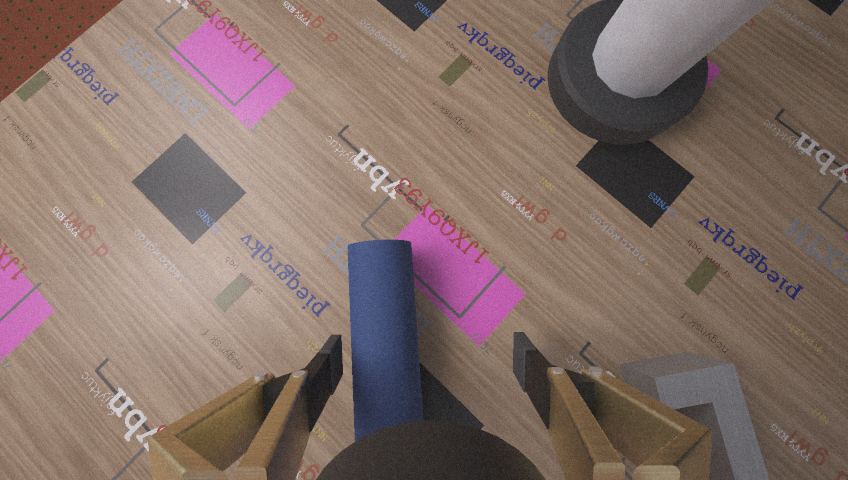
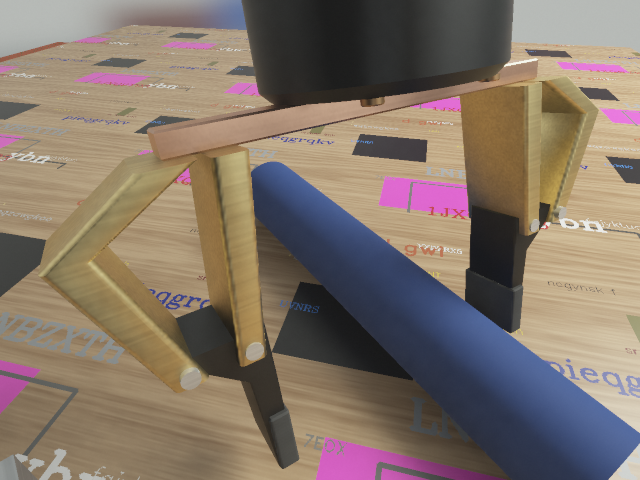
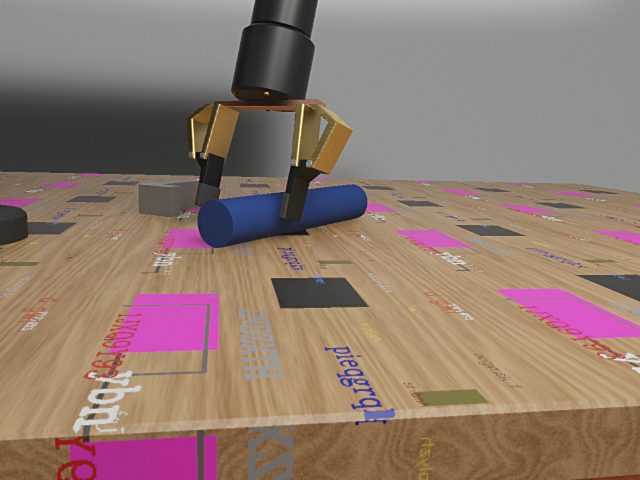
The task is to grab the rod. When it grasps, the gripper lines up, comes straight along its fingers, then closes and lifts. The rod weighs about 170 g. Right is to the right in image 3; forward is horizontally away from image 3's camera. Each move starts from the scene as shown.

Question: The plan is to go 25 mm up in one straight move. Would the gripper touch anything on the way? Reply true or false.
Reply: false

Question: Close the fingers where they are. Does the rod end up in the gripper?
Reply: Yes

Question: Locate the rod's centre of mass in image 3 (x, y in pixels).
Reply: (295, 210)

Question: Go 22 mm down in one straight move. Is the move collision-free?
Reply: No

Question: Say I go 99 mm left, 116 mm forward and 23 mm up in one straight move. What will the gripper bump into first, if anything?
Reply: The rod

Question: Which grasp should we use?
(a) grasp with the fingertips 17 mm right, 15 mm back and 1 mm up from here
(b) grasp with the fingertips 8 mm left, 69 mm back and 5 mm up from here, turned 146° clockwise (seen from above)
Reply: (a)
